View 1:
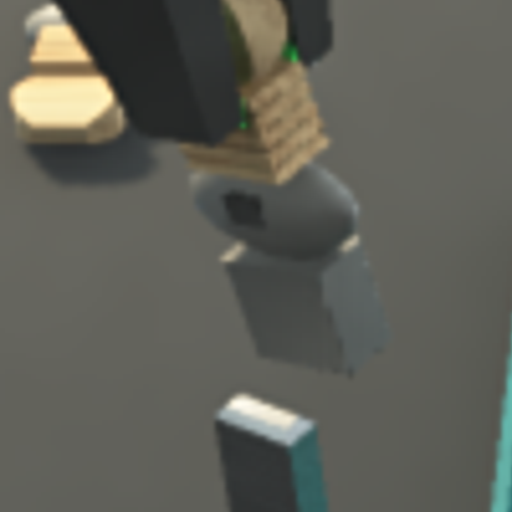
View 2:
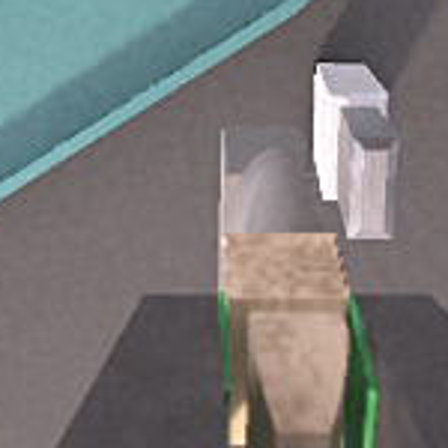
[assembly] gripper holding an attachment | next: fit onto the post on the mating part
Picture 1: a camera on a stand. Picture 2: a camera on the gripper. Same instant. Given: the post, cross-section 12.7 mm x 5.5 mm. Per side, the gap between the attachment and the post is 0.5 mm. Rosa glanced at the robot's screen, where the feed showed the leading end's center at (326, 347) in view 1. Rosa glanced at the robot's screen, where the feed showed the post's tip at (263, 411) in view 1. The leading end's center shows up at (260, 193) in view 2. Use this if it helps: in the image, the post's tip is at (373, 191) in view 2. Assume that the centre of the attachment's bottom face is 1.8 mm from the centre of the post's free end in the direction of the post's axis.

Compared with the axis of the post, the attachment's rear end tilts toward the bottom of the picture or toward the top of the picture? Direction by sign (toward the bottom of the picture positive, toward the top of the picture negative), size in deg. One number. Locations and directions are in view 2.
10

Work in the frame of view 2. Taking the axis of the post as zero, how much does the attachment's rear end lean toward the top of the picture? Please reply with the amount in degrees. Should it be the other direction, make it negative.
-10

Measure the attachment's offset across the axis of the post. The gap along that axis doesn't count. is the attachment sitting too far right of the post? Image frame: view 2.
no

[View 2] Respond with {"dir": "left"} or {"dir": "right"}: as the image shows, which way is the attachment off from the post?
{"dir": "left"}

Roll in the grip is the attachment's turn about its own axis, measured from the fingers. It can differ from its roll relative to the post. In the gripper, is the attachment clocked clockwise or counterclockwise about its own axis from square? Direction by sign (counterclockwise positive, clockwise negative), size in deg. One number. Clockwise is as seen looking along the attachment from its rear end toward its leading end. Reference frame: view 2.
0

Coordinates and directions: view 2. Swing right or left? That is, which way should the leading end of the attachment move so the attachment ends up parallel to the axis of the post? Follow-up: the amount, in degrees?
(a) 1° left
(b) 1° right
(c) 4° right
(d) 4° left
c

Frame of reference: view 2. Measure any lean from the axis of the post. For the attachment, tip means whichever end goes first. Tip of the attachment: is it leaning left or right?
Left.
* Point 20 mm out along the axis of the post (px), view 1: (243, 286)
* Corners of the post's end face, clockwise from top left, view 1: (227, 405), (240, 395), (299, 417), (286, 428)
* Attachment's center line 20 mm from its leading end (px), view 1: (282, 222)
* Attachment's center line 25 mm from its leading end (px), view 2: (272, 285)
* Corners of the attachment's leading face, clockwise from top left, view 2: (221, 126), (303, 126), (296, 256), (219, 256)
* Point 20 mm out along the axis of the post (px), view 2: (390, 230)
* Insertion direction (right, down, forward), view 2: [0.06, -0.31, 0.95]
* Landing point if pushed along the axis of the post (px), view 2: (260, 190)
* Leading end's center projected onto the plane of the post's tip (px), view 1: (327, 358)
